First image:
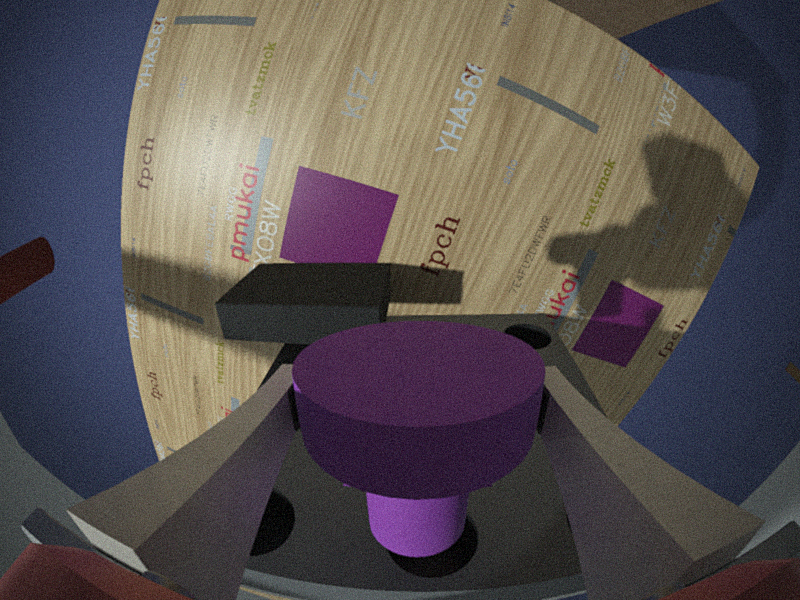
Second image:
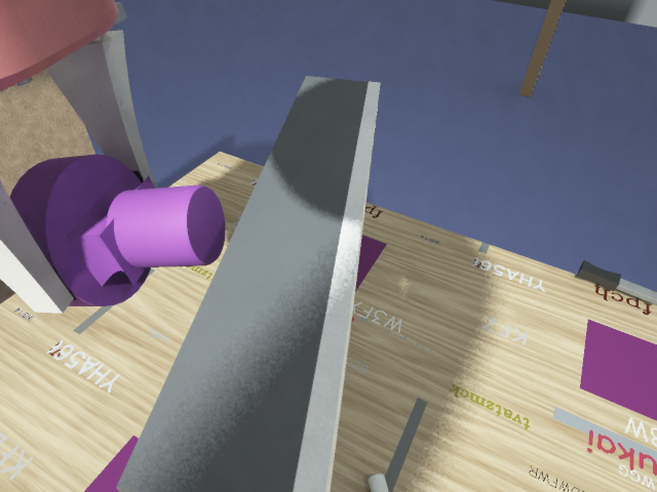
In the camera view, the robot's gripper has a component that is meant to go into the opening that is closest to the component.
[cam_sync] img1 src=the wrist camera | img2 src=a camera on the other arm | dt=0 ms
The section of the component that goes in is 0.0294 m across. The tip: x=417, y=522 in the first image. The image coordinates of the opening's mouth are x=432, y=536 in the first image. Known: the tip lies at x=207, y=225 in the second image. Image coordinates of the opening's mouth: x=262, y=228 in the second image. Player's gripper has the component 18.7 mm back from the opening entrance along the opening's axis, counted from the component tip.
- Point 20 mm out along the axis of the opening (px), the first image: x=434, y=511

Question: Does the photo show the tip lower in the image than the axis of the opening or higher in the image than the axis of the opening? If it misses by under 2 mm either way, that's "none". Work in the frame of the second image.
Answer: none

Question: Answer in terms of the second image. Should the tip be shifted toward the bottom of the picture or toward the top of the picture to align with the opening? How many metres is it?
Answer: Up, 0.0012 m
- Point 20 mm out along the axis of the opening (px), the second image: x=210, y=222
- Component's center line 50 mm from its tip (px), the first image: x=418, y=385

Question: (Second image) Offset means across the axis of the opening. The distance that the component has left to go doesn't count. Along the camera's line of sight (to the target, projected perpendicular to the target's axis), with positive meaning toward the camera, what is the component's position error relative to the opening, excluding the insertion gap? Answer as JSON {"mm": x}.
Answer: {"mm": 6.1}
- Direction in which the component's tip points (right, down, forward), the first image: [0.02, 0.97, 0.22]
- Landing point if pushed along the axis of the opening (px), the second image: x=258, y=231
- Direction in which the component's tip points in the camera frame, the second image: [0.97, -0.04, -0.23]
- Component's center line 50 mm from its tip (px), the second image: x=90, y=231
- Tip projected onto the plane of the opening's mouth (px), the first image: x=417, y=544

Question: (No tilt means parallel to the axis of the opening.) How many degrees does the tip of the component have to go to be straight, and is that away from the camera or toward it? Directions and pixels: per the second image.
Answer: 9°, away from the camera

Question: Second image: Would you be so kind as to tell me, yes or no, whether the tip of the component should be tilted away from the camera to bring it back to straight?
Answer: Yes
